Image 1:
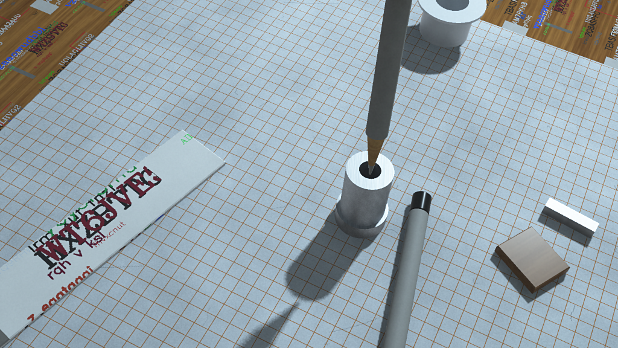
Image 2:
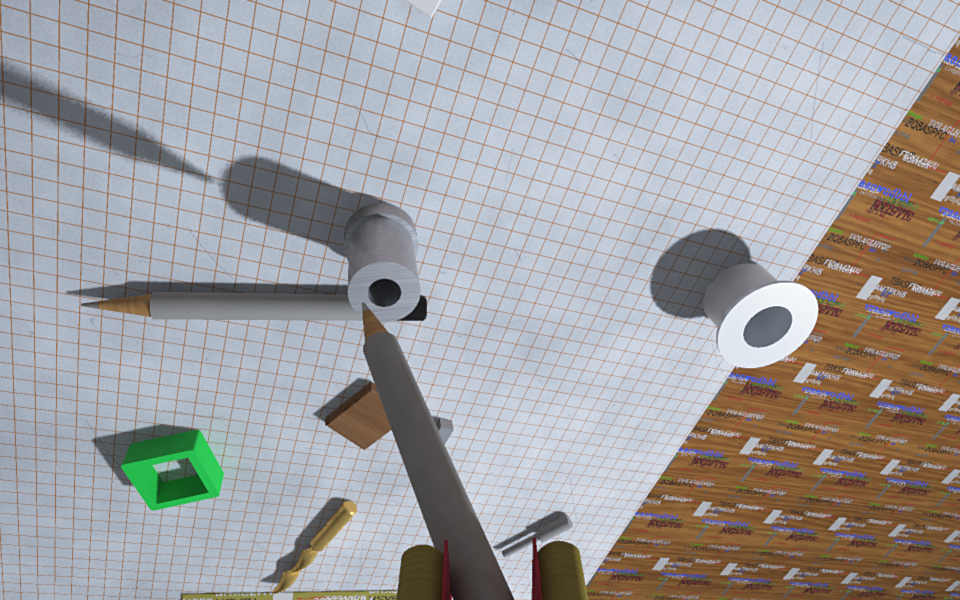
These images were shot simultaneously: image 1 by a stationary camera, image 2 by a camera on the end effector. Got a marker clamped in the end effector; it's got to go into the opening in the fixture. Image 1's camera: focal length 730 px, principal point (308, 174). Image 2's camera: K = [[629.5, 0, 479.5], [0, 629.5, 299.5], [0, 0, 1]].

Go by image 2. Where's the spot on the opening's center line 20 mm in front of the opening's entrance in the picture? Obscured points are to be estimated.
(386, 325)

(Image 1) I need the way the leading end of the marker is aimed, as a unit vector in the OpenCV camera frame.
[-0.07, 0.75, 0.66]

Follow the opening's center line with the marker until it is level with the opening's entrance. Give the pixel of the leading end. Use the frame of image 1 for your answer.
(368, 181)

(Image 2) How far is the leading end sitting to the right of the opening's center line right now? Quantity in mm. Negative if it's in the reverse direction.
-7.6

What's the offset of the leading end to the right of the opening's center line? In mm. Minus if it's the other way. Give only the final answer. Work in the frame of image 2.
-7.6

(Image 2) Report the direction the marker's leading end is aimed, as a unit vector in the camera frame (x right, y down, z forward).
[-0.35, -0.50, 0.79]

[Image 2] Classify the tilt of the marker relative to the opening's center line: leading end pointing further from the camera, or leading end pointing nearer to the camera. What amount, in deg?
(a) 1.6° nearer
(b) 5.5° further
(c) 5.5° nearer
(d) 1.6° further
d

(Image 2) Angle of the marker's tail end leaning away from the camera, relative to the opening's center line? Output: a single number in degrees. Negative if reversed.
-1.6

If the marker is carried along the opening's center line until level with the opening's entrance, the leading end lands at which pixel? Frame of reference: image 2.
(363, 293)

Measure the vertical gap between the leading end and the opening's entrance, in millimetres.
6.3 mm

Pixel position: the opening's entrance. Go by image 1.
(370, 169)

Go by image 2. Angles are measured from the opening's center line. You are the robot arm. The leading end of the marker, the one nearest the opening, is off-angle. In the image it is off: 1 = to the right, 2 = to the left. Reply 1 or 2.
2

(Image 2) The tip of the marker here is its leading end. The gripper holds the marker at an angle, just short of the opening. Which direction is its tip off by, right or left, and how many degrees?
Left, 11.4 degrees

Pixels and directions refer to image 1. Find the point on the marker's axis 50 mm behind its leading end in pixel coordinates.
(383, 94)

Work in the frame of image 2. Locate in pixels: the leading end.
(363, 303)

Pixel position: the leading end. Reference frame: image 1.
(370, 173)

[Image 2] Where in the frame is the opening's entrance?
(384, 292)

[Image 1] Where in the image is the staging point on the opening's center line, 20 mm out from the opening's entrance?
(375, 146)

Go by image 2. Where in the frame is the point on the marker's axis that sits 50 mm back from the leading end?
(399, 392)

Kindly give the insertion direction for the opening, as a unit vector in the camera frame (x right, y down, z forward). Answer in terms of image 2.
[-0.16, -0.54, 0.82]

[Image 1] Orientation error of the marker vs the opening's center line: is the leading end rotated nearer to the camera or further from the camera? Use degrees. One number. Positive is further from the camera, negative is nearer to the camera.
-11.4

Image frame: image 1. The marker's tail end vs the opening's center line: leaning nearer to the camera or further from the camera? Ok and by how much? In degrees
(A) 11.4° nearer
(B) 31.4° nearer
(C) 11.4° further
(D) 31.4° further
C
